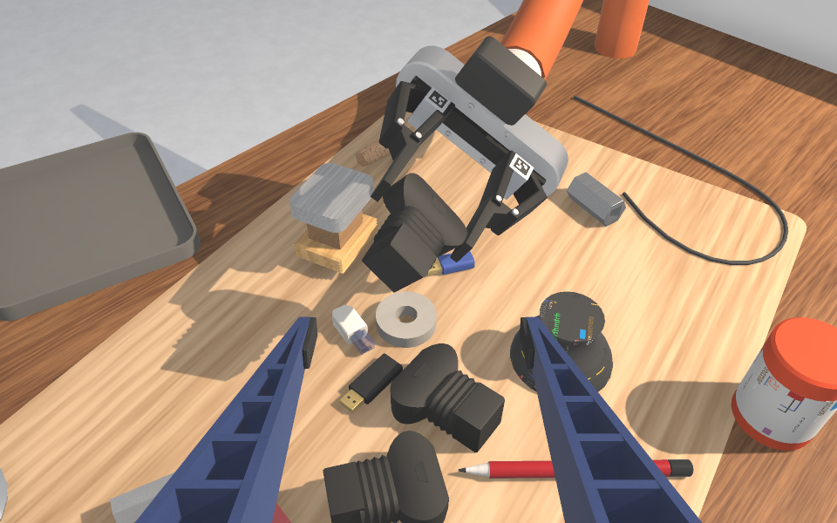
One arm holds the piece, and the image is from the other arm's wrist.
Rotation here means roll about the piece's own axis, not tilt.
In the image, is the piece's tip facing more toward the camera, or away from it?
toward
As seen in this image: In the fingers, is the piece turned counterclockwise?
no
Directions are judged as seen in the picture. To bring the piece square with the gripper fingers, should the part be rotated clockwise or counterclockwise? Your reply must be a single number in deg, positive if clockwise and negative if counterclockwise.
-12
